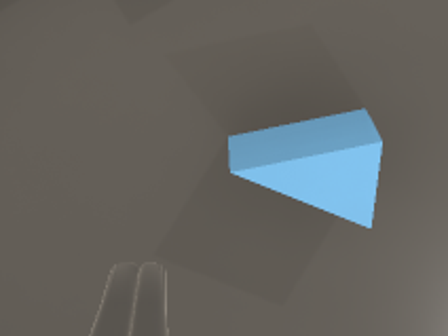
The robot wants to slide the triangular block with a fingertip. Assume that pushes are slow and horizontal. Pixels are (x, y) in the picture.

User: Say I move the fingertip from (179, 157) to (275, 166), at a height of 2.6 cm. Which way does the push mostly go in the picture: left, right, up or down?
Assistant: right

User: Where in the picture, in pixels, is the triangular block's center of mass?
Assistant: (321, 162)

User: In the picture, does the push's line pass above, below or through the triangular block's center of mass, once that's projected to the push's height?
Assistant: Through it

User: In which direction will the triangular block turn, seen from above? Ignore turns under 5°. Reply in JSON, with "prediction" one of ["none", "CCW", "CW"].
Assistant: {"prediction": "none"}
